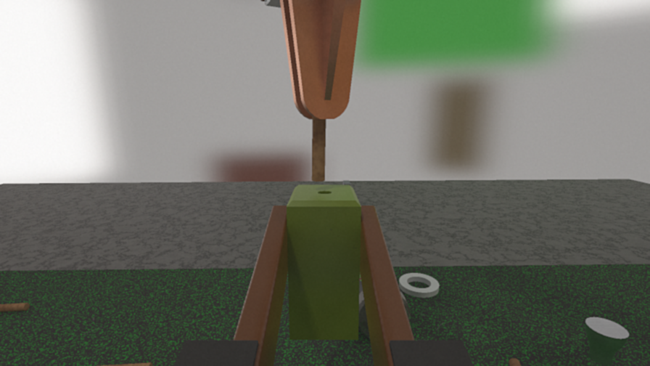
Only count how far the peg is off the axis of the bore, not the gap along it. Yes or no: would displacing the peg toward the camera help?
Yes
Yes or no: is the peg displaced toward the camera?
No
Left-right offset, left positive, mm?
3 mm
